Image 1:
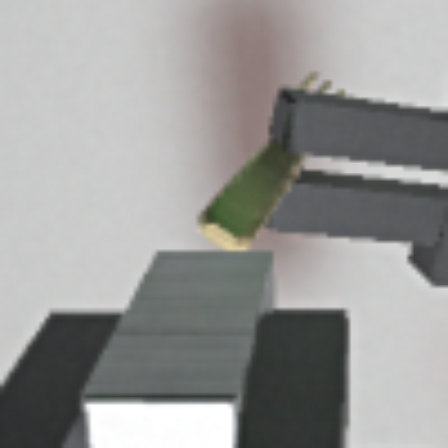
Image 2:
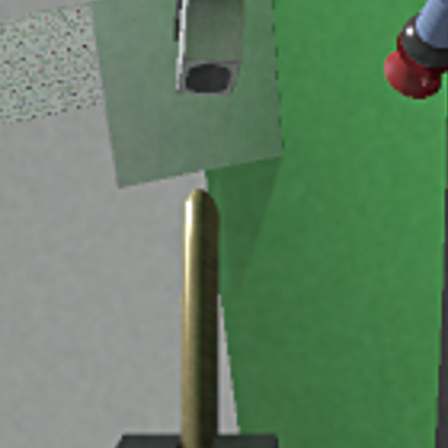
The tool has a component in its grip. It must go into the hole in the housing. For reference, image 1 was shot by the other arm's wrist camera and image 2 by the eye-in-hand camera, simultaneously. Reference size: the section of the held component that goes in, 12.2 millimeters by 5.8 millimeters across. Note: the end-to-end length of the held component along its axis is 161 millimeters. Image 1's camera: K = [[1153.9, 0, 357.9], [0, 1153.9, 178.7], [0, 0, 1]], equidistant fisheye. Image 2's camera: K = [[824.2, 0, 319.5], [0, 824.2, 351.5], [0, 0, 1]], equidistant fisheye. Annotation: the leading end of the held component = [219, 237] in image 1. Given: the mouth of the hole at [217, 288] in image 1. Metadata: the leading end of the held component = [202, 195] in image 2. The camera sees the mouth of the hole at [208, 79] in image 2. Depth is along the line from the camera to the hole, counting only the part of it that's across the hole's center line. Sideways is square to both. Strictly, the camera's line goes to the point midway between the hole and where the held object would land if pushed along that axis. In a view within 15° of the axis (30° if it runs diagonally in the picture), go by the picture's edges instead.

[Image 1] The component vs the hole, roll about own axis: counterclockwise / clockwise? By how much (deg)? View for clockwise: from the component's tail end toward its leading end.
counterclockwise, 33°
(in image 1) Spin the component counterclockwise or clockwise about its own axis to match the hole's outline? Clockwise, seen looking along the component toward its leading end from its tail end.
clockwise
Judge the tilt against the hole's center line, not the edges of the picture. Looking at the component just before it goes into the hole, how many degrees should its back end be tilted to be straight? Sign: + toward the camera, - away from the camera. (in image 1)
-2°
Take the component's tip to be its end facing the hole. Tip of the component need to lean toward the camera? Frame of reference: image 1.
Yes
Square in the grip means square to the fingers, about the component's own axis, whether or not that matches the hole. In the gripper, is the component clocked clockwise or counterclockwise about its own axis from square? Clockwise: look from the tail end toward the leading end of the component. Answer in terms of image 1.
counterclockwise
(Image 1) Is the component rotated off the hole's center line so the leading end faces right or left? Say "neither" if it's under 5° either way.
left
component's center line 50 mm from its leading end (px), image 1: [268, 173]
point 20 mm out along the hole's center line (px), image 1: [229, 252]
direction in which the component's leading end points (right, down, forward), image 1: [-0.13, 0.26, -0.96]
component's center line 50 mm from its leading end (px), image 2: [200, 401]
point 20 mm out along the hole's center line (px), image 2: [204, 154]
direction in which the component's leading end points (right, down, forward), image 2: [-0.03, -0.97, 0.22]
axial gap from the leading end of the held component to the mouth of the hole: 29 mm
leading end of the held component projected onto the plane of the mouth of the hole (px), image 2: [206, 84]
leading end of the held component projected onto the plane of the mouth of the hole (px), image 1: [199, 288]
